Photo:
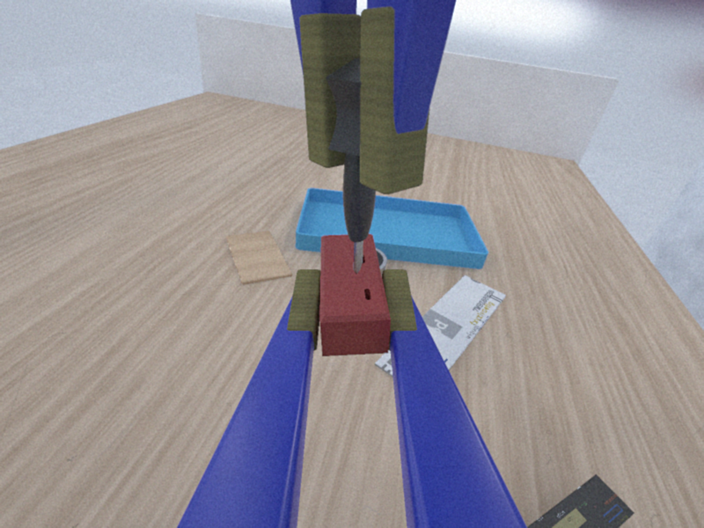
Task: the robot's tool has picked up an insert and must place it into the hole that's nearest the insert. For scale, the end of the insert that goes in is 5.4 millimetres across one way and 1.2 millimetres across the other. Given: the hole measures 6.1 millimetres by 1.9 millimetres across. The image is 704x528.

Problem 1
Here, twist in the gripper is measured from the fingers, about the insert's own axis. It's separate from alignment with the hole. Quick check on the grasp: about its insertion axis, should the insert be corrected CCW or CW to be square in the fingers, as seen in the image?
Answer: CW
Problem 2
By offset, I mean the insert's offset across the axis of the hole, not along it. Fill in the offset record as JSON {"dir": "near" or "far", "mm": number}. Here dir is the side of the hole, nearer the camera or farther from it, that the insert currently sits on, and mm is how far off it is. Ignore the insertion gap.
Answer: {"dir": "near", "mm": 2.7}
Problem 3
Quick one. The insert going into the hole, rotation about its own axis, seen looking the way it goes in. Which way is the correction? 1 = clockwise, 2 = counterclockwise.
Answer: 2
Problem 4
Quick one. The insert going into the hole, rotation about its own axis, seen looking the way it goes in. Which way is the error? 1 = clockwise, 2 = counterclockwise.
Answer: 1
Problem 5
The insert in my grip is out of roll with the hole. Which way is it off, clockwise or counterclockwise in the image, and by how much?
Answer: Clockwise, by 27°.
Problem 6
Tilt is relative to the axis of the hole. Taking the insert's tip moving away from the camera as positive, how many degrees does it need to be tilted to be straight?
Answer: -9°
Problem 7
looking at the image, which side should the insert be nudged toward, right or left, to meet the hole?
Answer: right
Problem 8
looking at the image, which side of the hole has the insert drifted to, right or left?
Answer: left
